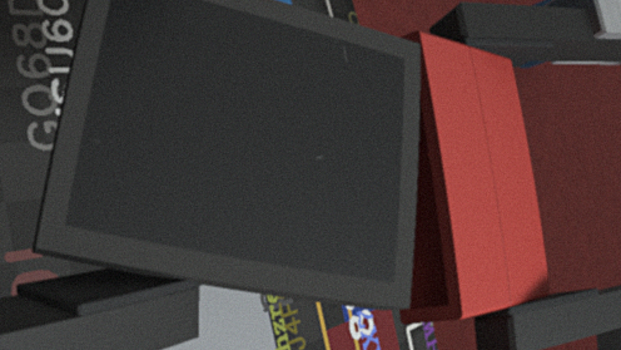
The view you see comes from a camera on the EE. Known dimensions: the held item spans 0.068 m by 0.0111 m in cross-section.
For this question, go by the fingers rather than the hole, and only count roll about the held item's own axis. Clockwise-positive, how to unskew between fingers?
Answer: +16.9°
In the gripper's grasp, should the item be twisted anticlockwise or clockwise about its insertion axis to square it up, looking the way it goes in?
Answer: Clockwise
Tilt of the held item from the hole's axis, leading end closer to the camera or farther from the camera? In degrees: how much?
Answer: 20.9° closer
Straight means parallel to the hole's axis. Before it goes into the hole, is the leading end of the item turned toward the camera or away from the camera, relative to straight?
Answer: toward
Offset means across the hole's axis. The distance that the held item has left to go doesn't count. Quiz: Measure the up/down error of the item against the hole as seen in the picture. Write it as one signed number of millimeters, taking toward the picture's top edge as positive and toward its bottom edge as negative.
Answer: +0.8 mm
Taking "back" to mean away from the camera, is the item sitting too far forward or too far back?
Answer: too far forward
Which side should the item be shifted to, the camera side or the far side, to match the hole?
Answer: The far side, 4.5 mm.
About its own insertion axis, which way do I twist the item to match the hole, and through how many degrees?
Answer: Counterclockwise, through 1.6 degrees.
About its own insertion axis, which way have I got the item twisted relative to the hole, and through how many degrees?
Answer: Clockwise, through 1.6 degrees.
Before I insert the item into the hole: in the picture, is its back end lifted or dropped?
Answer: Lifted
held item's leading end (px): x=405, y=174
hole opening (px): x=413, y=177
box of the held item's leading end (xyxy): [384, 44, 420, 310]
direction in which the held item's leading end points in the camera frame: [0.94, 0.23, 0.25]
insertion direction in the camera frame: [0.80, 0.11, 0.59]
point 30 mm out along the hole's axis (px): x=336, y=174
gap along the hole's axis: 9.1 mm
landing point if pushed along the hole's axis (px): x=426, y=175
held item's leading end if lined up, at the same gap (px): x=391, y=176
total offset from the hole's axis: 4.5 mm
